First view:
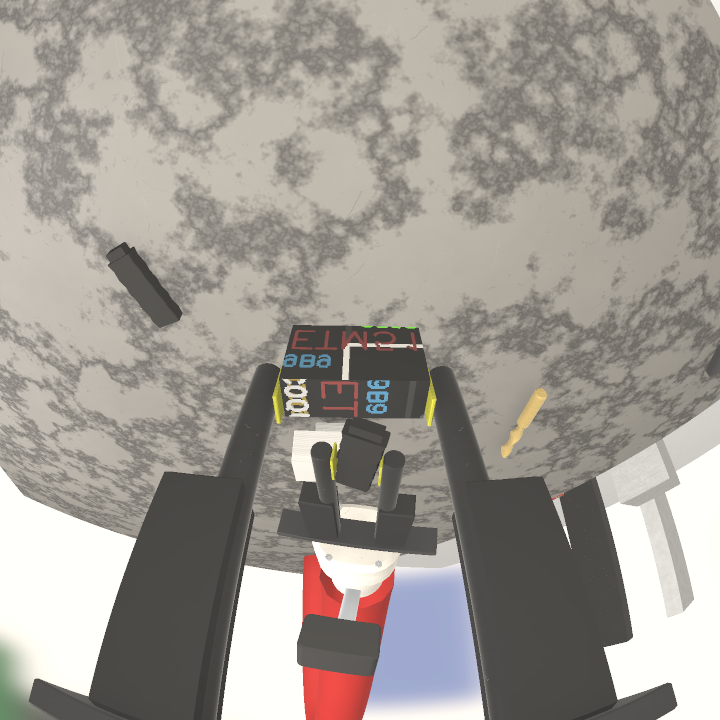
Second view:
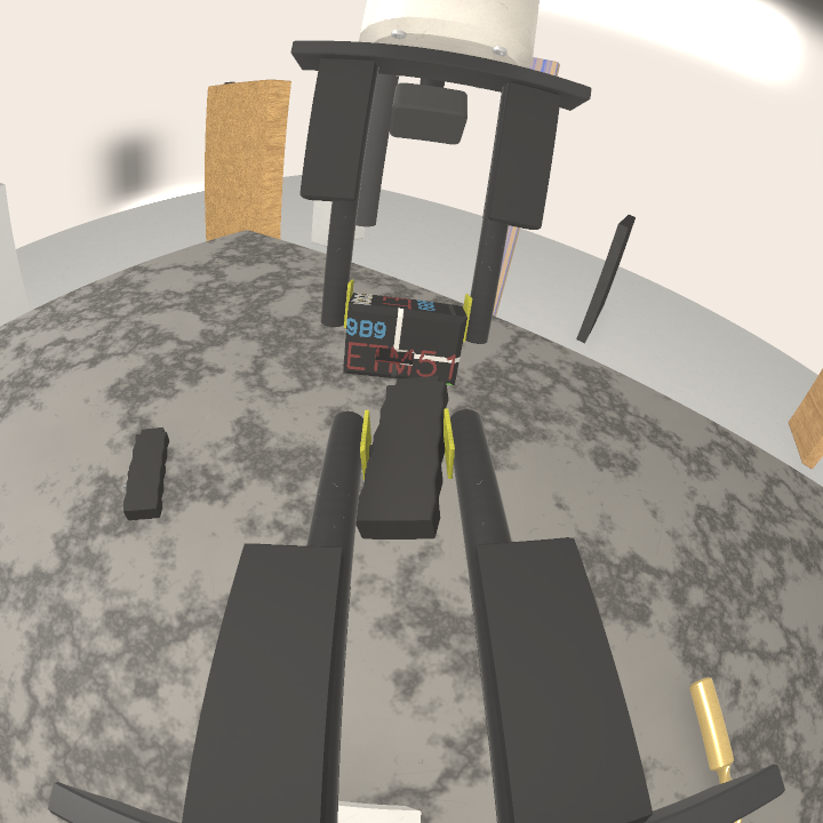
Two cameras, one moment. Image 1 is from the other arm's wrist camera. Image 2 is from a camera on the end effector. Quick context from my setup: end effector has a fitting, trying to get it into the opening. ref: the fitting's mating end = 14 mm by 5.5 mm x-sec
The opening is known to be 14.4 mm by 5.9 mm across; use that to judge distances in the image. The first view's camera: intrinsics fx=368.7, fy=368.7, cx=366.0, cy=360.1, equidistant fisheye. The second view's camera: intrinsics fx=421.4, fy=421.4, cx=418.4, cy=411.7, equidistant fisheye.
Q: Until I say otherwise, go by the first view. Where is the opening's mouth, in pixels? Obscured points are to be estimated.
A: (346, 384)
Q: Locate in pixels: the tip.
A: (368, 425)
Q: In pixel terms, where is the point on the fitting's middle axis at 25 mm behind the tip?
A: (360, 453)
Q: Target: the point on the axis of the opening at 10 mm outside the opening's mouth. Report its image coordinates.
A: (346, 404)
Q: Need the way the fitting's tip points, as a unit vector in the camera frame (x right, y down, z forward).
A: [0.14, -0.65, -0.74]
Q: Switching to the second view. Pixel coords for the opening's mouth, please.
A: (394, 356)
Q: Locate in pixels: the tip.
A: (419, 383)
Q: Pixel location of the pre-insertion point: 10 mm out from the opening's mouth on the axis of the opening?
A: (394, 366)
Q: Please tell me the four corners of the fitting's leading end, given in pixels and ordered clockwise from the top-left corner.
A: (398, 378), (437, 375), (440, 388), (401, 391)
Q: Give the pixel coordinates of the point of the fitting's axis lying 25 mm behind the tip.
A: (410, 433)
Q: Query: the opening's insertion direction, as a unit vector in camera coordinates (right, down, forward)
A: [-0.03, -0.49, 0.87]
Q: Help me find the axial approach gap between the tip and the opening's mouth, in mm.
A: 22.0
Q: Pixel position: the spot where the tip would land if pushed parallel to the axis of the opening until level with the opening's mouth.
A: (417, 358)
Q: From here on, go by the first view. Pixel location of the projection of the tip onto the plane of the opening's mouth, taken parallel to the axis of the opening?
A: (370, 385)
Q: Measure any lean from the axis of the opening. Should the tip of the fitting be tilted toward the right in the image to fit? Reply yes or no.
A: no
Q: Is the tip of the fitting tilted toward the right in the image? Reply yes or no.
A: yes
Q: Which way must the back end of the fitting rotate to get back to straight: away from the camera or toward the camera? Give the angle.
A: Toward the camera, 10.2°
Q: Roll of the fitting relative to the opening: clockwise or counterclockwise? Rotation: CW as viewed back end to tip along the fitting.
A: Counterclockwise
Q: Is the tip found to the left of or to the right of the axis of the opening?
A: Right
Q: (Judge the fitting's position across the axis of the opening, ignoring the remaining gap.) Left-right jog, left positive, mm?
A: 8.5 mm
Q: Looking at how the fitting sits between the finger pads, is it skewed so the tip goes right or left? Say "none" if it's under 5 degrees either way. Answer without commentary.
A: Right
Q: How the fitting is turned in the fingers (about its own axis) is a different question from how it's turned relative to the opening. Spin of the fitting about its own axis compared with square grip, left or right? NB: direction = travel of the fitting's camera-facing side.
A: Left
